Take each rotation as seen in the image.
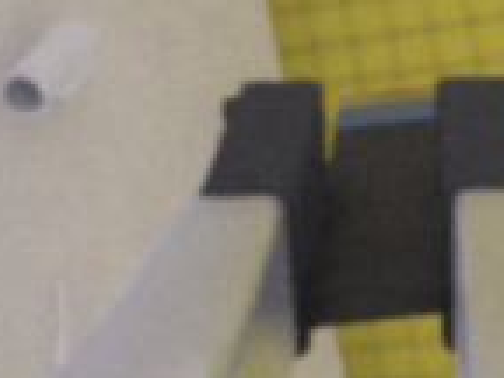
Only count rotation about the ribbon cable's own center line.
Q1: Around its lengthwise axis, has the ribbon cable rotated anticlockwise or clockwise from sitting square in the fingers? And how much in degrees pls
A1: Anticlockwise, 6°
